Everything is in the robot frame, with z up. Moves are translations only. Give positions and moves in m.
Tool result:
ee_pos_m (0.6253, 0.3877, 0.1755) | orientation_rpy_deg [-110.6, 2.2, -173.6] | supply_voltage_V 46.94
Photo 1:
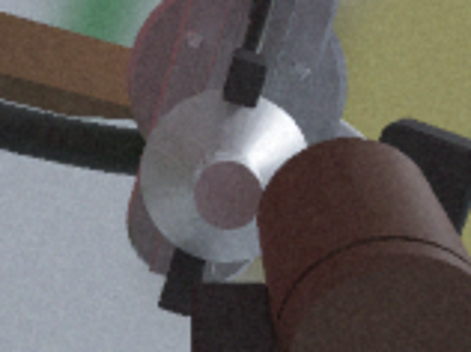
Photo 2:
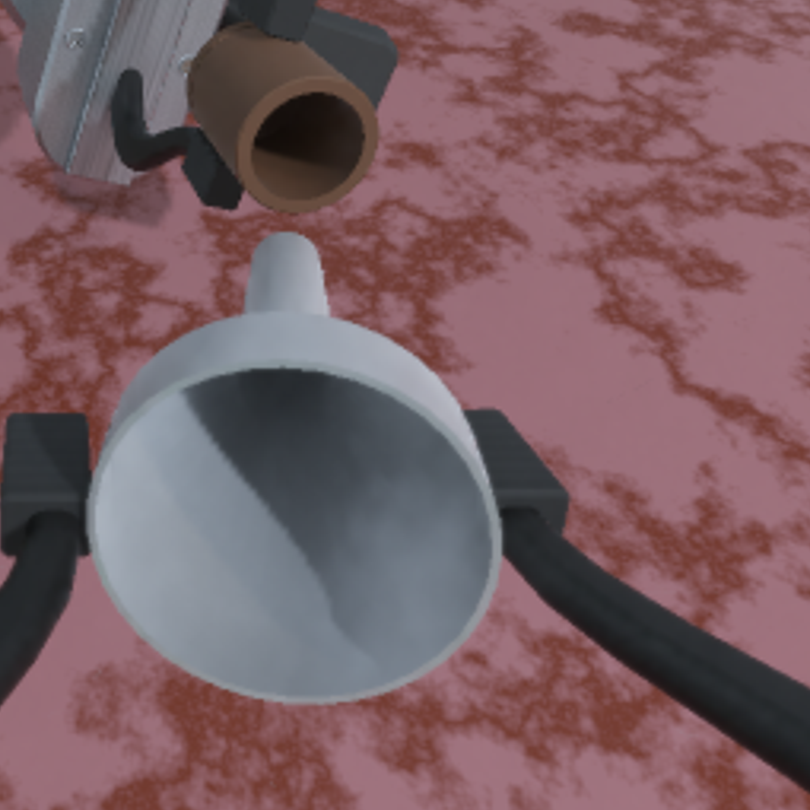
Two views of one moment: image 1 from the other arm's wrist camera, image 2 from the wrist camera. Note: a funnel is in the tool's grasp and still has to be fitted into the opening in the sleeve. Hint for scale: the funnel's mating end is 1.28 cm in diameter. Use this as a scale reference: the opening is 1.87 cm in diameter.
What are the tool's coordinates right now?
(0.6253, 0.3877, 0.1755)
